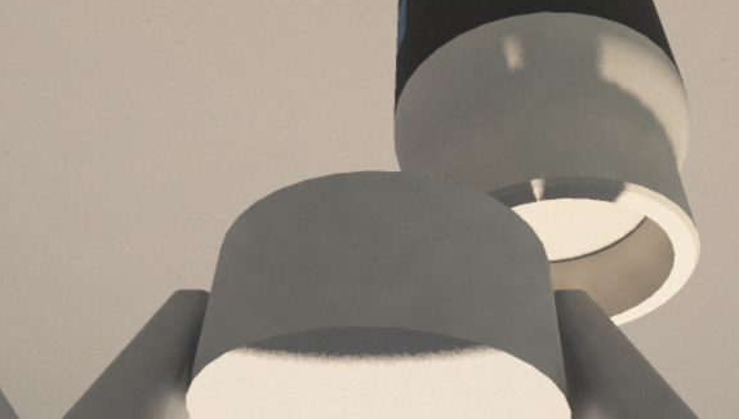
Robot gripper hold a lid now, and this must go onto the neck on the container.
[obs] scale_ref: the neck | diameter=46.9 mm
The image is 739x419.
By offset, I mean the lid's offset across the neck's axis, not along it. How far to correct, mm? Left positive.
-28.4 mm

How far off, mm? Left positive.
28.4 mm

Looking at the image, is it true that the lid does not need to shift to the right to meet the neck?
No

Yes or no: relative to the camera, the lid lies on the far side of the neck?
No

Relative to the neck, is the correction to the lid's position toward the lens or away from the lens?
Away from the lens

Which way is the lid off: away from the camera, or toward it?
toward
